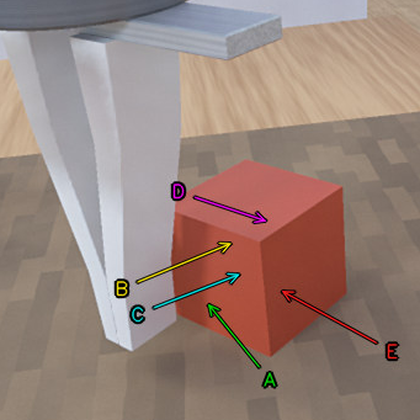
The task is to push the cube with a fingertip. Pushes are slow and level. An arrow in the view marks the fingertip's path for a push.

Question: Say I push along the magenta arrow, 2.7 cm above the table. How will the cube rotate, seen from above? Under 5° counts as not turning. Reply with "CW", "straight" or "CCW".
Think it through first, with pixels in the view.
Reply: The push goes from (194, 197) to (264, 220).
In the view, it goes mostly right.
The center of mass is at (257, 251). Projected to the push's height, it's at (256, 241).
The push's line passes above the center of mass.
Pushing right, above the center of mass, turns it clockwise.
Answer: CW
